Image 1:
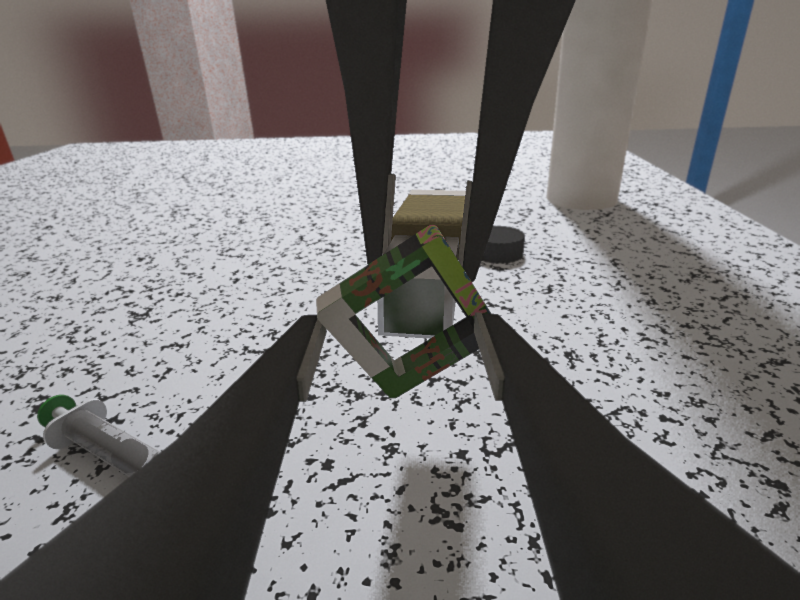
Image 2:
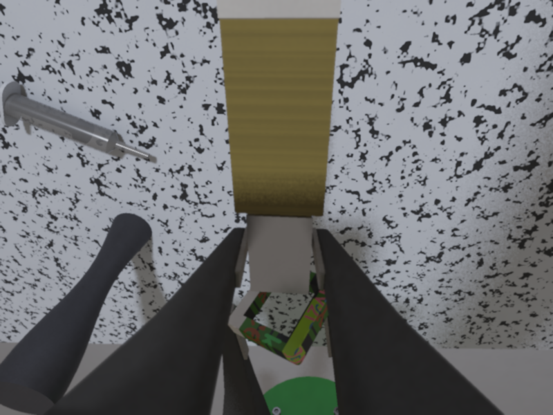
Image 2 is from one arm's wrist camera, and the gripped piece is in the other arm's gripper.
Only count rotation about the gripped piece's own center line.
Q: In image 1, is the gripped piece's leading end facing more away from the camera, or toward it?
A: away
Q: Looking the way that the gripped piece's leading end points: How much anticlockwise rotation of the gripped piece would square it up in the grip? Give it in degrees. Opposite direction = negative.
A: -31
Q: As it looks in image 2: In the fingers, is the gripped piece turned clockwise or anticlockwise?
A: clockwise
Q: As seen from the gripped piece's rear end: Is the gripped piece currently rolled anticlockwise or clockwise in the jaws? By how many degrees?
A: anticlockwise, 31 degrees
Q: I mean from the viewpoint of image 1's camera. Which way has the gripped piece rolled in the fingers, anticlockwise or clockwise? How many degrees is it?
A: anticlockwise, 31 degrees
